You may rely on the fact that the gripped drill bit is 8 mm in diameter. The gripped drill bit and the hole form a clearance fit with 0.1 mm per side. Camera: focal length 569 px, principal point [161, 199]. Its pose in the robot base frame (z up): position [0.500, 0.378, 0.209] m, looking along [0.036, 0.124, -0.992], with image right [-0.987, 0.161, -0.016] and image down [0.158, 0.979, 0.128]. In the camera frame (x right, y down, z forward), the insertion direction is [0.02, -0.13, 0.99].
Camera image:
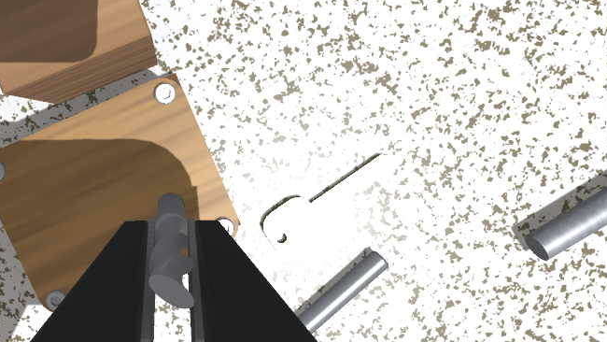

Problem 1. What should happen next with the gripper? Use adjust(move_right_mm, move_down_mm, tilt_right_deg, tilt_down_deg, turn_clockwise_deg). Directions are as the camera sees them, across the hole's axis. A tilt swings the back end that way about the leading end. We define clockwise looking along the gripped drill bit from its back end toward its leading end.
adjust(0.0, 0.0, 0, 0, 0)

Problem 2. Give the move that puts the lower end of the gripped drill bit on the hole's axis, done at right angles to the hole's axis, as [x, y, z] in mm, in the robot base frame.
[0.0, 0.0, 0.0]

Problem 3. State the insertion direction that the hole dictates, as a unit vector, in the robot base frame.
[0.00, 0.00, -1.00]
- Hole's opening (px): [171, 205]
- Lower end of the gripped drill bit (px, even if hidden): [171, 205]
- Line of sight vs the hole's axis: 8 degrees
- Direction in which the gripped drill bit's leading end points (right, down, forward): [0.02, -0.13, 0.99]
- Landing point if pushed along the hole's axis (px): [171, 205]
